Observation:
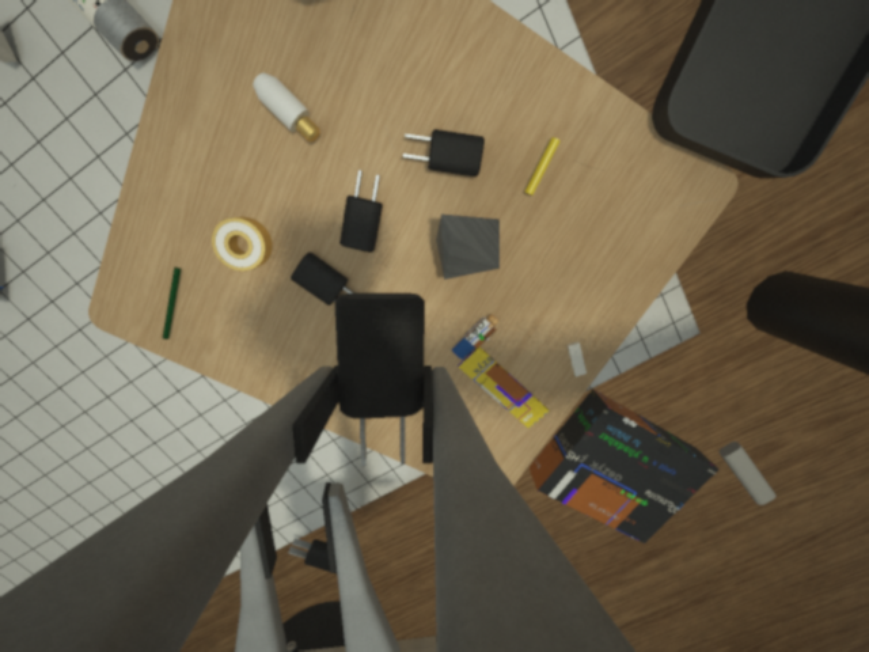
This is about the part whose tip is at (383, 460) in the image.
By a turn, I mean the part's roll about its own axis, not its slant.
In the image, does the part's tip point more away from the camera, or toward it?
away
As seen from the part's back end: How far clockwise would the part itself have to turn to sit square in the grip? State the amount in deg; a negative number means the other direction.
+7
